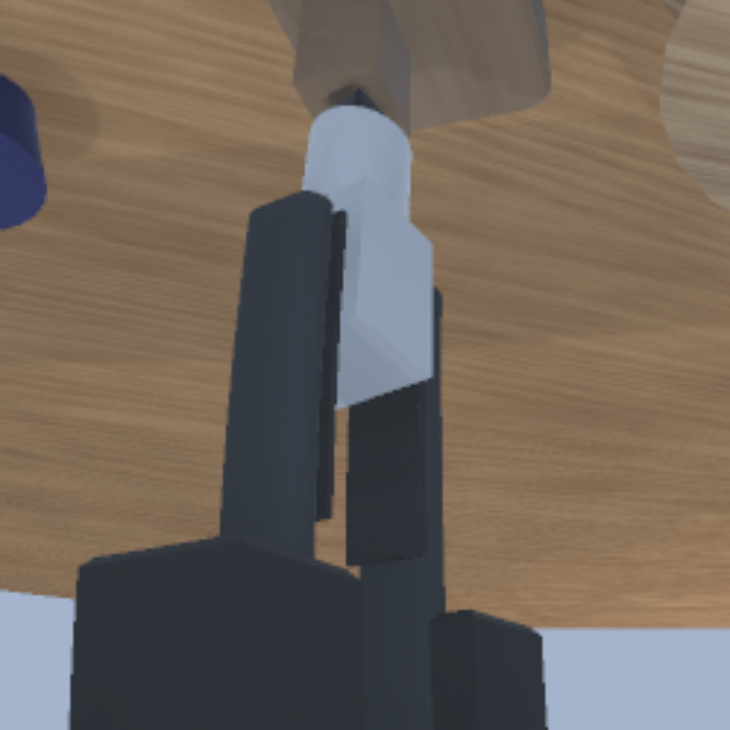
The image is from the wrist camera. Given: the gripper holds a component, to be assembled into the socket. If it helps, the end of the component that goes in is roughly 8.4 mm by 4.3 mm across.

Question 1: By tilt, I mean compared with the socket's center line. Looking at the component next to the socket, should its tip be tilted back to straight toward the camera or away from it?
Its tip should be tilted back toward the camera.
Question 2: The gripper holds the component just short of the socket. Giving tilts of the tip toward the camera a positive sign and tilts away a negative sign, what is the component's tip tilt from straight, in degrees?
-6°
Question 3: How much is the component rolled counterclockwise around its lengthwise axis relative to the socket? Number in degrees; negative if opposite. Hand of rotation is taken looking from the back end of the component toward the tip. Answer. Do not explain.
+17
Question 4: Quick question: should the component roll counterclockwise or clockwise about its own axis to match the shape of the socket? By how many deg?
Clockwise, 17 degrees
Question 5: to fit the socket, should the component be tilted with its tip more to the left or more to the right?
left
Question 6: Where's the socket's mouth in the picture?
[352, 111]
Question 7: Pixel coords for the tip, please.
[364, 112]
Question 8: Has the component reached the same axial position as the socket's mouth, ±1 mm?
Yes
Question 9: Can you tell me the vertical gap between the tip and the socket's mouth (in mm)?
0.6 mm
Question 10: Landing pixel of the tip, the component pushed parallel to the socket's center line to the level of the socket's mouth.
[364, 109]
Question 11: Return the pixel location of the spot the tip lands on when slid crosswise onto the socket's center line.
[352, 115]
